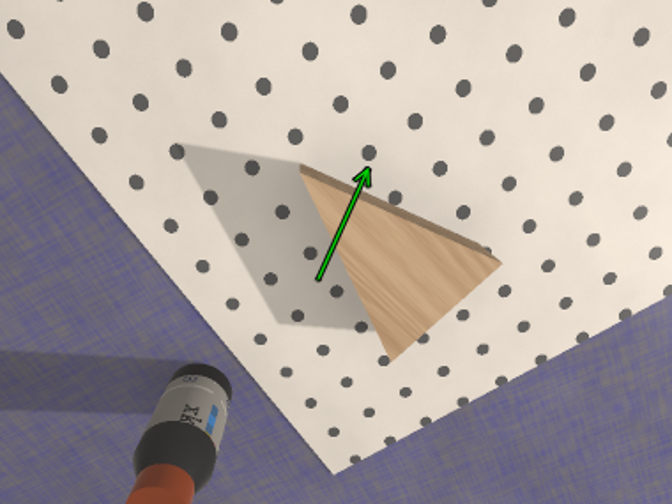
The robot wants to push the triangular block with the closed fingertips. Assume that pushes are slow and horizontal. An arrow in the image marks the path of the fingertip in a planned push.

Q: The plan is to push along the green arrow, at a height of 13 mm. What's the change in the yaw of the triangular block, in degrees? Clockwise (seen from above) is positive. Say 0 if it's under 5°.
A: 39
